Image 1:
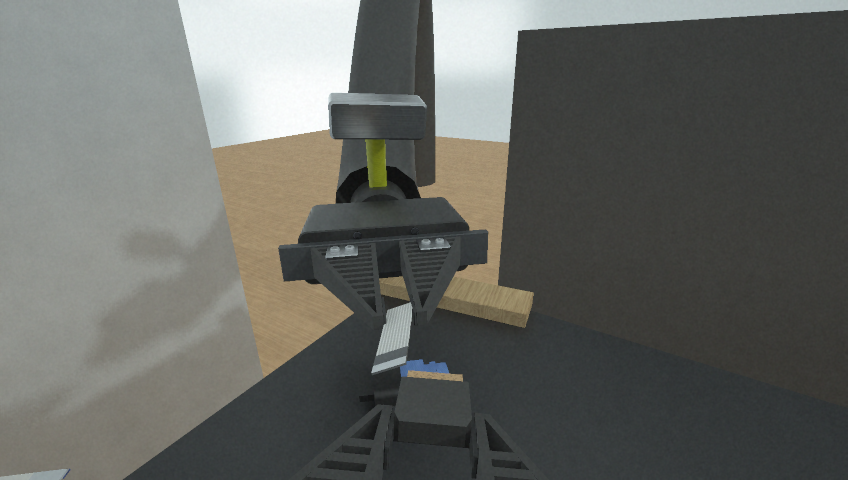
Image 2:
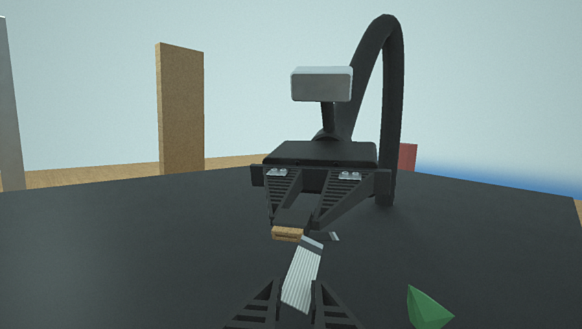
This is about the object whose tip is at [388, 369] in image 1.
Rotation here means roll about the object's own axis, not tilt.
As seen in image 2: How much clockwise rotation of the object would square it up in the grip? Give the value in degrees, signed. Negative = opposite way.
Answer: -18.5
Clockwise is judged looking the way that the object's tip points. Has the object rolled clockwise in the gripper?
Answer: Yes
